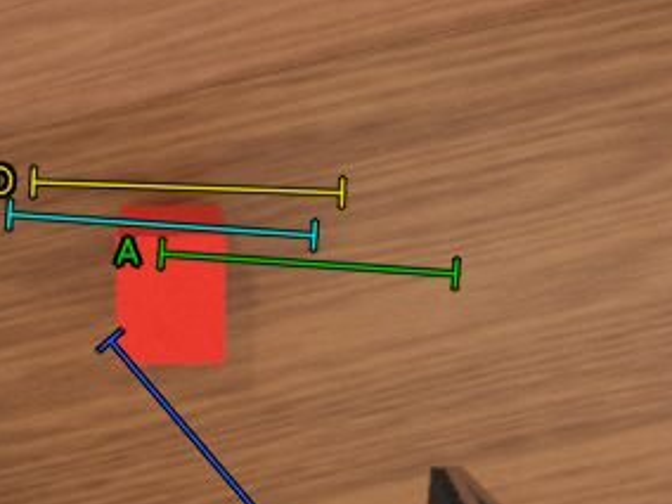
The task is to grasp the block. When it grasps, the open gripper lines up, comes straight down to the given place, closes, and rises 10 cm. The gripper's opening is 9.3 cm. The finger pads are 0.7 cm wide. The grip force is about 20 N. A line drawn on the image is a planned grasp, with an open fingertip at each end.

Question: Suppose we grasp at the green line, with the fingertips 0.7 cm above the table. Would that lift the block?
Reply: No
